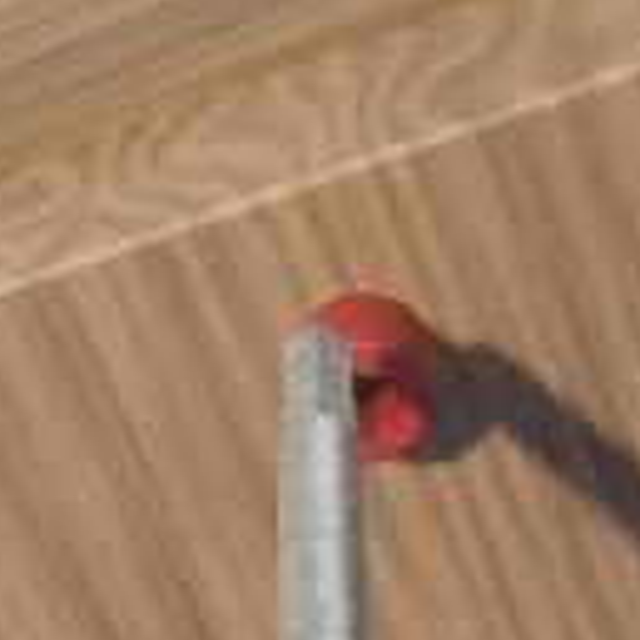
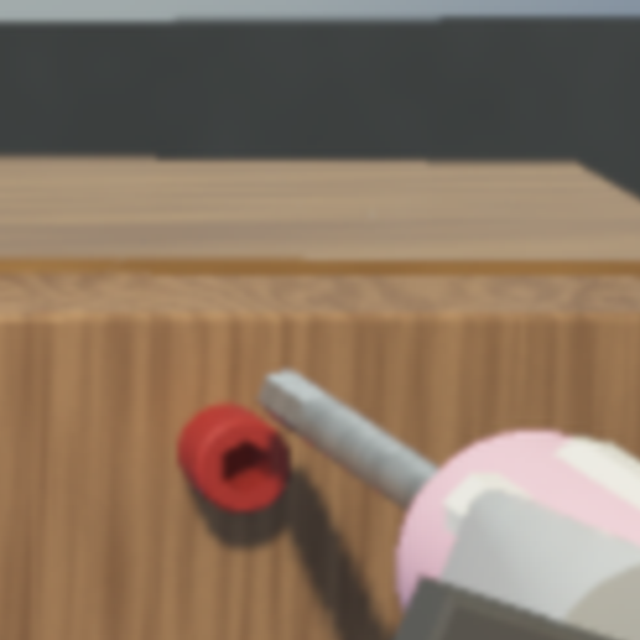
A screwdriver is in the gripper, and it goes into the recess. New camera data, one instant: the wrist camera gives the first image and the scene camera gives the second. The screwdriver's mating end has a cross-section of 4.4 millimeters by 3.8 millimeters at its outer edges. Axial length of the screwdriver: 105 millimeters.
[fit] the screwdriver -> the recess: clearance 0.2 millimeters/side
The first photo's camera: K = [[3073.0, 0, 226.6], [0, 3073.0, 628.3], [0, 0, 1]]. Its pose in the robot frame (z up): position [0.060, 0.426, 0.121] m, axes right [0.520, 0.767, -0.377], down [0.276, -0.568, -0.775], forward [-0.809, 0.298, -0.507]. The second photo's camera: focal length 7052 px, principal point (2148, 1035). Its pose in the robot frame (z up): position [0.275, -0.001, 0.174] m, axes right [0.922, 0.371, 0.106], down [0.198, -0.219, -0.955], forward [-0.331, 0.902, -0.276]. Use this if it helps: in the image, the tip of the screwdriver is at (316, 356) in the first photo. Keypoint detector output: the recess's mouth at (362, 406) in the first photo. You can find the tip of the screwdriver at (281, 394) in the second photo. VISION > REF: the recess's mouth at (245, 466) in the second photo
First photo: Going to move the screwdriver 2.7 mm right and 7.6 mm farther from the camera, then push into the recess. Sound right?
Not yet. Tilt the screwdriver's back end 2° left, pivoting on its leading end. Roll it 20° counterclockwise, as seen from its back end. Then make that move, and guide it straight in.
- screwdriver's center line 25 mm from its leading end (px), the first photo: (322, 610)
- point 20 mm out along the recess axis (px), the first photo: (357, 597)
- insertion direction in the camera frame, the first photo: [0.05, -0.56, 0.82]
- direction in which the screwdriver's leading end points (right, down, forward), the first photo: [0.01, -0.56, 0.83]
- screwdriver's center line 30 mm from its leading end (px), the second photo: (404, 478)
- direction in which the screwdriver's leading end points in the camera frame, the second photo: [-0.54, -0.30, 0.79]
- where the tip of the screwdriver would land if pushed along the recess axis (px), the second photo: (254, 374)
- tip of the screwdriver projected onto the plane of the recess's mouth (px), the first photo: (320, 289)
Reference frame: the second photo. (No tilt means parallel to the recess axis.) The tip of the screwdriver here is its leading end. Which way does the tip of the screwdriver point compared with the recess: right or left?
Left
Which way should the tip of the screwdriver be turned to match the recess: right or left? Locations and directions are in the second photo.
Right
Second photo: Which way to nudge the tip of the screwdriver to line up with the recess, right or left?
left
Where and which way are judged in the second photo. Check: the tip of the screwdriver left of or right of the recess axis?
right
